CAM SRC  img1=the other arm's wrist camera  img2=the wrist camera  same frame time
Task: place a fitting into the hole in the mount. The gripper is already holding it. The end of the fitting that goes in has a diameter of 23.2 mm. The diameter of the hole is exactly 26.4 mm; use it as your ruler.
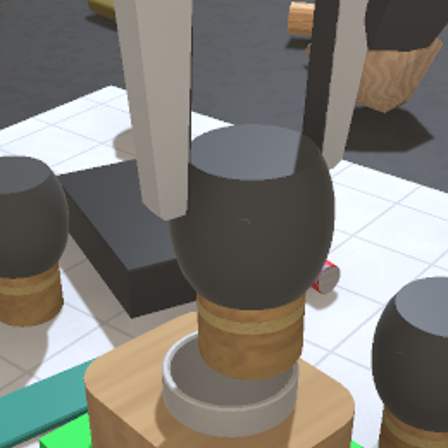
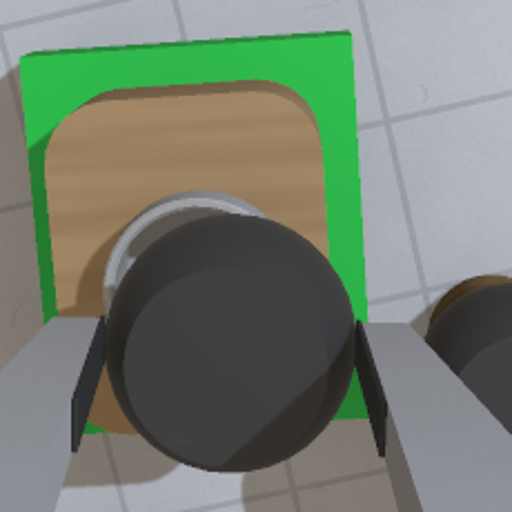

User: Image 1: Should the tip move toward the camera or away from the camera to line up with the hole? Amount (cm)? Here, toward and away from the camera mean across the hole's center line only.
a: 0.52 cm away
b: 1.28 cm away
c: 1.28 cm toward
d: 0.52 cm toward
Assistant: d
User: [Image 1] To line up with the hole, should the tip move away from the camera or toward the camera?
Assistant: toward
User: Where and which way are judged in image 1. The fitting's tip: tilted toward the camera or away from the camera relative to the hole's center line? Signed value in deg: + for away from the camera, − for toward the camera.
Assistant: -0.4
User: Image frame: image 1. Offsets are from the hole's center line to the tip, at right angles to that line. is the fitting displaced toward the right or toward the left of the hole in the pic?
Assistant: toward the right
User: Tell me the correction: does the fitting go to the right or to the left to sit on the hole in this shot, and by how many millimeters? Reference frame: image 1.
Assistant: To the left, 4.4 millimeters
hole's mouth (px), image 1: (230, 364)
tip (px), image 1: (250, 349)
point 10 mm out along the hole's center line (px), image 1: (230, 327)
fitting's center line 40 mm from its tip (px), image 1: (251, 184)
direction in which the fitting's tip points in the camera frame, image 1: [0.01, 0.79, 0.61]
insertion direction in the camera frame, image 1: [0.00, 0.79, 0.62]
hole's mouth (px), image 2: (198, 293)
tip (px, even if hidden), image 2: (241, 287)
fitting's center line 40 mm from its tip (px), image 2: (228, 354)
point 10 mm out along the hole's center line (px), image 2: (194, 309)
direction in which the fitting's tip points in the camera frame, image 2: [0.04, -0.16, 0.99]
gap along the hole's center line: 0.04 cm
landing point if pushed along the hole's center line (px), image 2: (241, 286)
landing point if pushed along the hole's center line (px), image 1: (250, 350)
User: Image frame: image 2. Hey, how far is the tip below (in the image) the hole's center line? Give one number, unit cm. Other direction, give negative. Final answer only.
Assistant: -0.12
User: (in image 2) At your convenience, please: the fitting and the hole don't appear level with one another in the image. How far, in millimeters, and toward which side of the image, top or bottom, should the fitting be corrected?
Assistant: Toward the bottom, 1.2 mm
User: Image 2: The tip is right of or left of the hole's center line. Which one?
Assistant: right
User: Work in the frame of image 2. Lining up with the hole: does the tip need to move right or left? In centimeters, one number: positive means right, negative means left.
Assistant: -0.67
